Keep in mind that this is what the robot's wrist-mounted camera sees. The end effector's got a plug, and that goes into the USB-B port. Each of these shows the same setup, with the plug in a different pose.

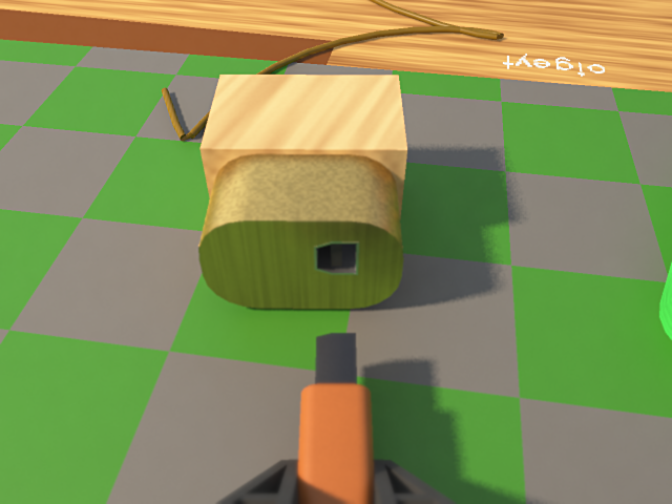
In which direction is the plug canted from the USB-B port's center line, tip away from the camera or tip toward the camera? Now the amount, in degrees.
toward, 1 deg
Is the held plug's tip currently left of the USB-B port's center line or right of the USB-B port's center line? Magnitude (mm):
right, 0.1 mm
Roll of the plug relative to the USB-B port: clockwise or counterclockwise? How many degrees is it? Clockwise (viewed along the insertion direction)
0 deg
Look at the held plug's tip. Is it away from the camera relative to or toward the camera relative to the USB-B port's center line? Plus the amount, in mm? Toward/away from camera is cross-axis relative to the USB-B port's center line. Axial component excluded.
away, 6.3 mm
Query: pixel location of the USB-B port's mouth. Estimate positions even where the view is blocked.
(336, 258)
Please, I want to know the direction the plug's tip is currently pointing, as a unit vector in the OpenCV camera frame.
[0.00, -0.73, 0.68]

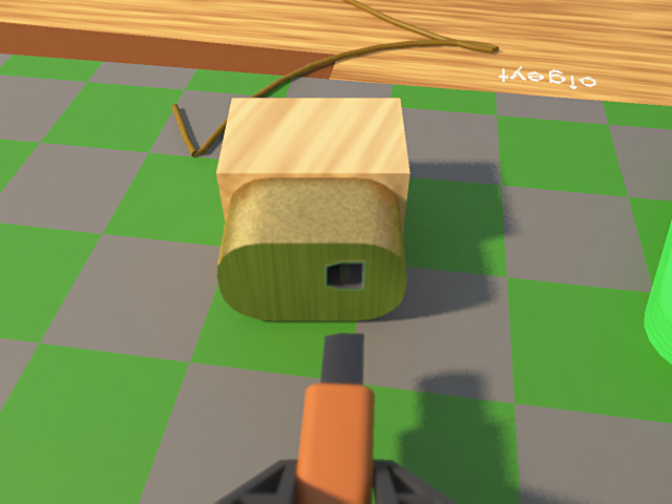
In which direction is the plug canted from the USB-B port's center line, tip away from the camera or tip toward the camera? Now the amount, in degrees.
0 deg
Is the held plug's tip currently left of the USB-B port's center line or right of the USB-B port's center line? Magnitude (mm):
left, 0.2 mm
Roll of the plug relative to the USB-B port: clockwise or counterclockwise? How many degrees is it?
counterclockwise, 2 deg
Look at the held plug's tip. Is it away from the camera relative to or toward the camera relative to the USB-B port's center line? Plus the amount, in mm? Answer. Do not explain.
toward, 3.7 mm
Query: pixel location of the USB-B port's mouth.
(344, 276)
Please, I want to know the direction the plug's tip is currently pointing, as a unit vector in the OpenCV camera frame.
[0.07, -0.73, 0.68]

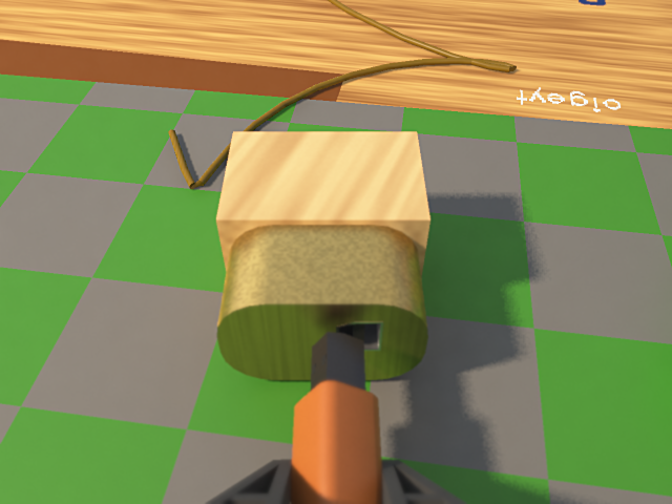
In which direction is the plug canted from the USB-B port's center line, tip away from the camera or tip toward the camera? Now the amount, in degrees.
0 deg
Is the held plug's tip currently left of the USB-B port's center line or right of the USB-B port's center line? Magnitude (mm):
left, 4.4 mm
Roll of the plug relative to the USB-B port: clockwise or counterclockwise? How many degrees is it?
clockwise, 32 deg
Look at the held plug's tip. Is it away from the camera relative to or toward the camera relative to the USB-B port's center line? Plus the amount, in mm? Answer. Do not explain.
toward, 1.8 mm
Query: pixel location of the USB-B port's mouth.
(359, 336)
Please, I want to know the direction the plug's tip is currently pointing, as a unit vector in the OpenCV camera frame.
[0.00, -0.73, 0.68]

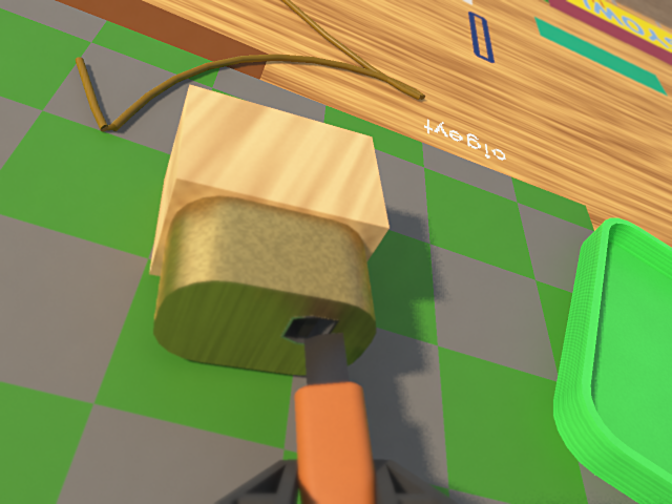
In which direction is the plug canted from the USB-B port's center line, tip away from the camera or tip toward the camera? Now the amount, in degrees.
away, 3 deg
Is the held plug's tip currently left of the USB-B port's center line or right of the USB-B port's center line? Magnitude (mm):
right, 2.8 mm
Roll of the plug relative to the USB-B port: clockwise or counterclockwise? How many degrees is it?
counterclockwise, 22 deg
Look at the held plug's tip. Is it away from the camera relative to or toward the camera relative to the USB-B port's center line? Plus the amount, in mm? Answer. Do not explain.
away, 2.2 mm
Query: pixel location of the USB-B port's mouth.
(308, 330)
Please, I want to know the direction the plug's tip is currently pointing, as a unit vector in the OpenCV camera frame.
[-0.09, -0.71, 0.70]
